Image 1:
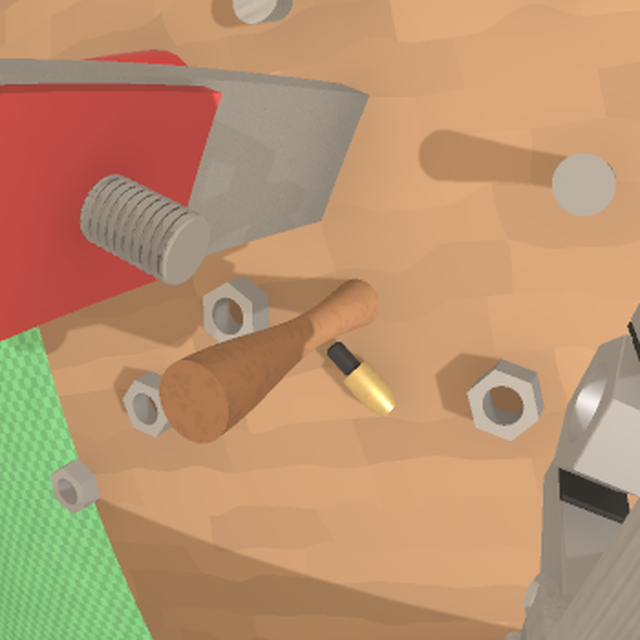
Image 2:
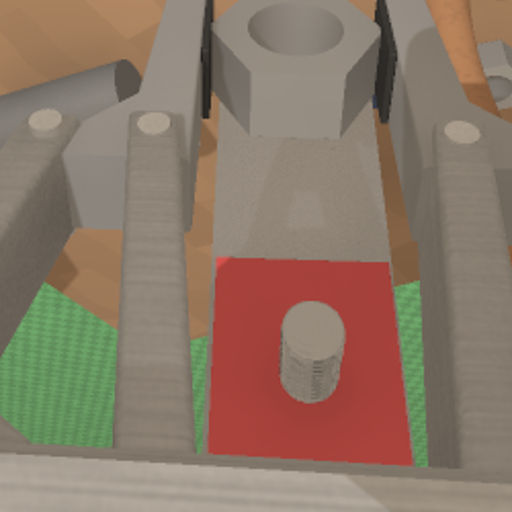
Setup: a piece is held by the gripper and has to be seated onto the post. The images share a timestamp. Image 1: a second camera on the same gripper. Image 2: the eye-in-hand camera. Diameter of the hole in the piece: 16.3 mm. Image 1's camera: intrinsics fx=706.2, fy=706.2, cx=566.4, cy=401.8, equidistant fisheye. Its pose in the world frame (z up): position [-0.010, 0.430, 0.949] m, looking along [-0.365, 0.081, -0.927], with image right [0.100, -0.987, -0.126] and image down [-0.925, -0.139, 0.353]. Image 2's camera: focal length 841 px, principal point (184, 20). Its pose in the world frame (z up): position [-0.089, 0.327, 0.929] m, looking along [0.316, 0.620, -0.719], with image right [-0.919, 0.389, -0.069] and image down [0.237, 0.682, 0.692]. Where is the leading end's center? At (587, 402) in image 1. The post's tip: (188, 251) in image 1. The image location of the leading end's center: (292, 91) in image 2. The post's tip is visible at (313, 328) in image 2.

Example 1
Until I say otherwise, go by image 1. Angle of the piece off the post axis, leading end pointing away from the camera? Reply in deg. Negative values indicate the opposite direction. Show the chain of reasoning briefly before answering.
If it were straight, the piece would be seen about 94° from end-on
It's seen about 104° from end-on
Its tail end leans 104 - 94 = 10° away from the camera, so its leading end points towards the camera
Answer: -10

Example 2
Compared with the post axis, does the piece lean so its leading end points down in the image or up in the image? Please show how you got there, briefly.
Leading end at (587, 402)
10 mm back along its center line: (634, 422)
If it were straight, that would be at (635, 426)
The difference has a component of 2.9 px up in the image
At about 5.38 px/mm, that's 2.9 / 5.38 = 0.5 mm
Its tail end leans asin(0.5 / 10) = 3° that way, so its leading end points down in the image
Answer: Down
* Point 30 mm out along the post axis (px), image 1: (307, 312)
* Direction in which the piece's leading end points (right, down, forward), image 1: [-0.90, -0.39, -0.22]
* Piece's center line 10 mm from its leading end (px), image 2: (294, 45)
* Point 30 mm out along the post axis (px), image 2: (320, 265)
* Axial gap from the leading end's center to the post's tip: 85.1 mm
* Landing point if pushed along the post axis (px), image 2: (280, 318)
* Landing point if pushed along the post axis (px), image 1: (205, 213)
